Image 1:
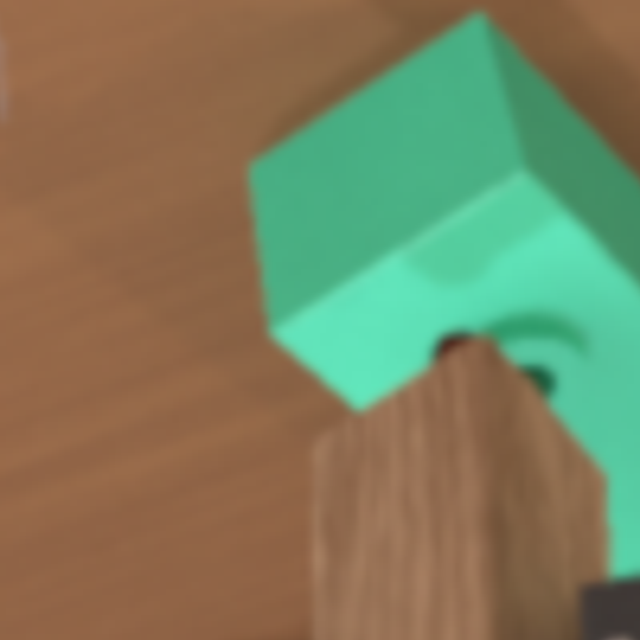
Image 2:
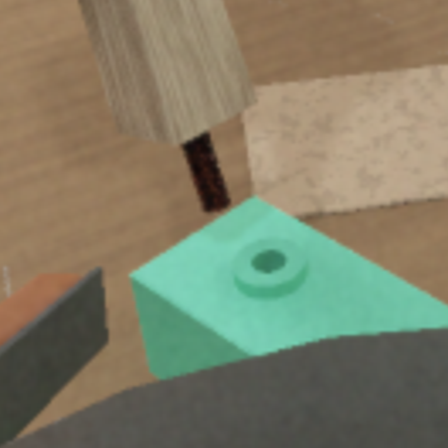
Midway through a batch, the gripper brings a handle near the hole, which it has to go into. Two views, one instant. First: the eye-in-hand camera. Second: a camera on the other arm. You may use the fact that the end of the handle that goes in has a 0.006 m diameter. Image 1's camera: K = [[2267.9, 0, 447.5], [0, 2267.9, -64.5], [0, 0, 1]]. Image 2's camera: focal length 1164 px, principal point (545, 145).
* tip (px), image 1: (459, 354)
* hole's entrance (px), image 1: (525, 387)
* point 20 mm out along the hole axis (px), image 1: (562, 534)
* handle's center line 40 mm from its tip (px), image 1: (464, 602)
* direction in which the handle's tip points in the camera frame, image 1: [0.00, -0.34, 0.94]
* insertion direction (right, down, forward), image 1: [-0.15, -0.56, 0.82]
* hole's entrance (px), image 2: (269, 261)
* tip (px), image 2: (216, 206)
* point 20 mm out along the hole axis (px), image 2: (259, 179)
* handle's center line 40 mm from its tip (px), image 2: (155, 15)
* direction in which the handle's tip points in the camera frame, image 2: [0.17, 0.90, 0.41]
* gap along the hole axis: 6.0 mm
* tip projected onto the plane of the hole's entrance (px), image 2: (220, 230)
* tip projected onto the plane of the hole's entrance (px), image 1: (450, 312)

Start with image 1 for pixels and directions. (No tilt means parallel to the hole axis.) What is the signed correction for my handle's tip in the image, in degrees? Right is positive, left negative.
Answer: -6°

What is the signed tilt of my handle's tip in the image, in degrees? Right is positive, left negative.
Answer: 6°

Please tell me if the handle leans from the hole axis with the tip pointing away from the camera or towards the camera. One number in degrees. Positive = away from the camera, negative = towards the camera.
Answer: 16

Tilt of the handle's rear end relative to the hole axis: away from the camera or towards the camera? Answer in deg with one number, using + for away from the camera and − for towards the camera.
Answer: -16

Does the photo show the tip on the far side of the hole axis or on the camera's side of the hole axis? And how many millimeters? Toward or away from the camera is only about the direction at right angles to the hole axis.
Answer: camera's side, 13.3 mm

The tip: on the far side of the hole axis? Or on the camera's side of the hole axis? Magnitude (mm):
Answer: camera's side, 13.3 mm

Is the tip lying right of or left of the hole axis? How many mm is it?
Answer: left, 5.8 mm

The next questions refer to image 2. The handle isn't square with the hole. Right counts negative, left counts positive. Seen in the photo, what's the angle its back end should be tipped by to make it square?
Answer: -9°
